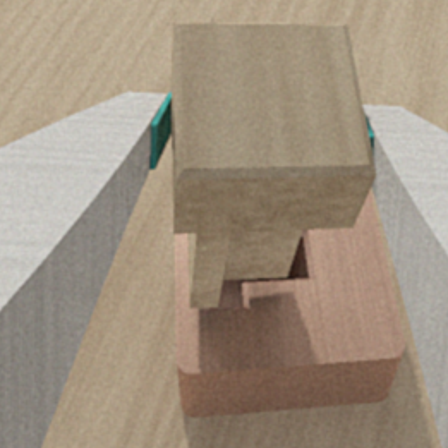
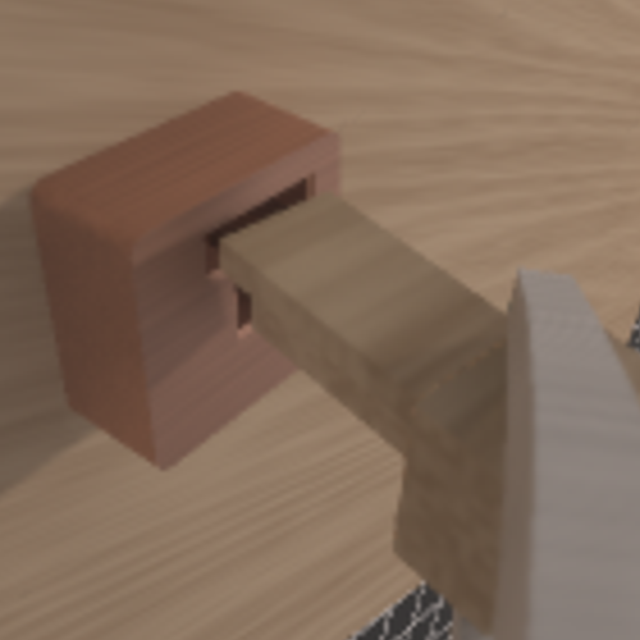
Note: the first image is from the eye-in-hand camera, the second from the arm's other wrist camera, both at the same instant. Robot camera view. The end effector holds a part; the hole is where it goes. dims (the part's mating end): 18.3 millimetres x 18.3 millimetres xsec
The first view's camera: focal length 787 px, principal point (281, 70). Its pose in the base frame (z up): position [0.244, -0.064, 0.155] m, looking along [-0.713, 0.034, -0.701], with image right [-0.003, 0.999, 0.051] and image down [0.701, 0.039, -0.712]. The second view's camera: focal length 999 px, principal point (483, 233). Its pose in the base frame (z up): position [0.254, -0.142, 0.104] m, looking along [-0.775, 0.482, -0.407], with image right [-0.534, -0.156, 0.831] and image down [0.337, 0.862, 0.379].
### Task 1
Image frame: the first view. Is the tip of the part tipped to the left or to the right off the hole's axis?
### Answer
Left
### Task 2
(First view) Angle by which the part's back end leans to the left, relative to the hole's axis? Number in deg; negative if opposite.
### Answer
-4
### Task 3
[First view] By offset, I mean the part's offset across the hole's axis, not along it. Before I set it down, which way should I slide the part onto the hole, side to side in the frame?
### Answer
Right
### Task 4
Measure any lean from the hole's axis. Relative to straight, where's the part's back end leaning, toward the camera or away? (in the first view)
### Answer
It's leaning toward the camera.
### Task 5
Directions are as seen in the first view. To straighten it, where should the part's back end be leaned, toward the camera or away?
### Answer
It should be leaned away from the camera.
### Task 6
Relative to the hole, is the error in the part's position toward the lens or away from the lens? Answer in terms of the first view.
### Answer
Toward the lens
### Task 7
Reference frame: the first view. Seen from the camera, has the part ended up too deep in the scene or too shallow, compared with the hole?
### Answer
Too shallow
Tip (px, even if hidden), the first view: (236, 260)
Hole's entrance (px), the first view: (257, 257)
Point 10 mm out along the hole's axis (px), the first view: (258, 228)
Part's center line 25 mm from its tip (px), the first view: (249, 196)
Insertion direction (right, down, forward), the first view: [-0.05, 0.71, 0.70]
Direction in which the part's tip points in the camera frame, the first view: [-0.13, 0.61, 0.78]
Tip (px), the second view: (273, 265)
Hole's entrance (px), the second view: (264, 264)
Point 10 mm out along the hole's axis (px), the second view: (316, 292)
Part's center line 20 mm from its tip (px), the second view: (372, 342)
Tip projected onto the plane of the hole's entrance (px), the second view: (246, 250)
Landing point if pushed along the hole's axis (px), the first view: (236, 274)
